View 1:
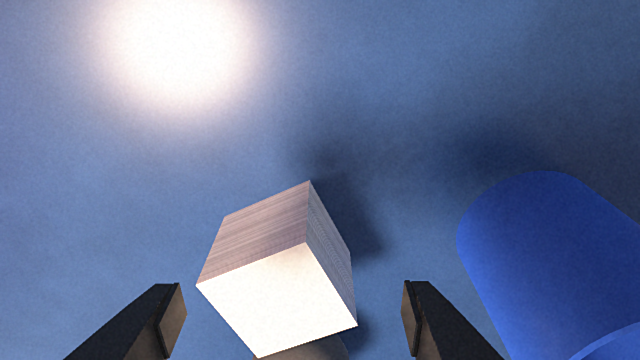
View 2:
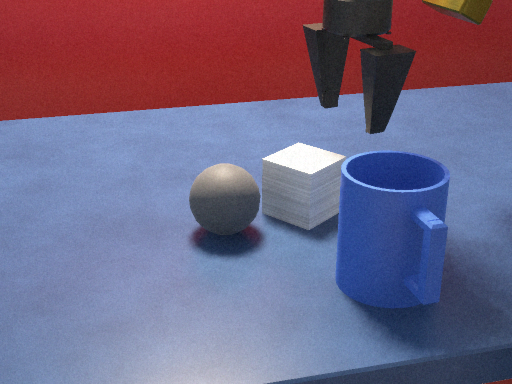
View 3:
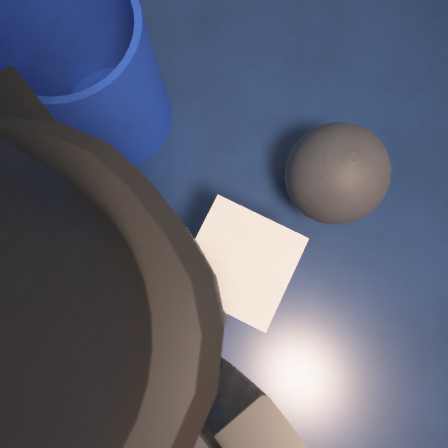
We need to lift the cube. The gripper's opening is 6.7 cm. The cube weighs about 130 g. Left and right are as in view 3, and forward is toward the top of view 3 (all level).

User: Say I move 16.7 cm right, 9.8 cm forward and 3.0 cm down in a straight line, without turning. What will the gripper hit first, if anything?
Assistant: Nothing
